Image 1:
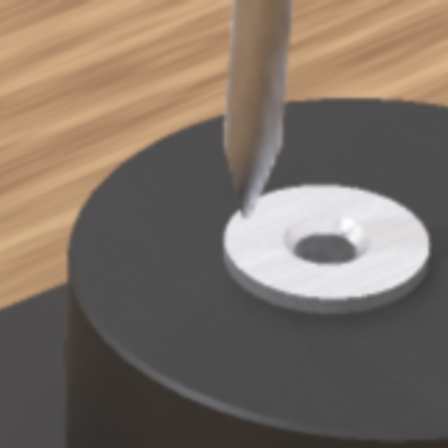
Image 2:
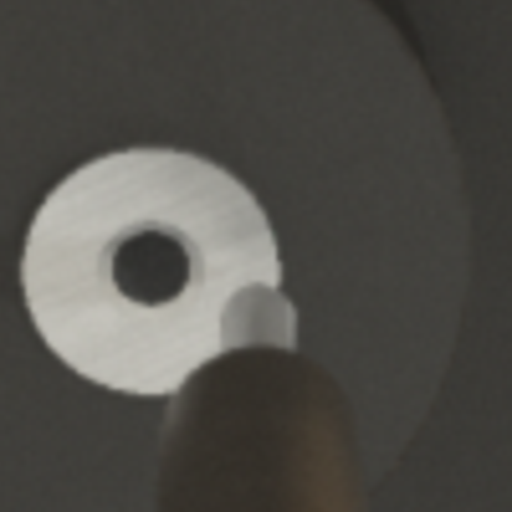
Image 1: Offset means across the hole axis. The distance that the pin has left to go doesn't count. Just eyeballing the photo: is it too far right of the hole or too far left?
It's too far left.
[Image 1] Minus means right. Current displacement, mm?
8 mm
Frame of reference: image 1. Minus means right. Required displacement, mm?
-8 mm
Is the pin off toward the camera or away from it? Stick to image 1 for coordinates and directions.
toward
